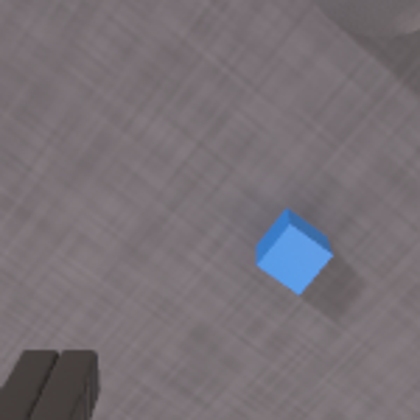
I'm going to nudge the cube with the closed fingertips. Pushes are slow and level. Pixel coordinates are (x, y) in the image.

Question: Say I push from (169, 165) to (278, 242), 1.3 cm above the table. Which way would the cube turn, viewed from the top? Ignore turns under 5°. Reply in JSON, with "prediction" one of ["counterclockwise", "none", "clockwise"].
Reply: {"prediction": "none"}
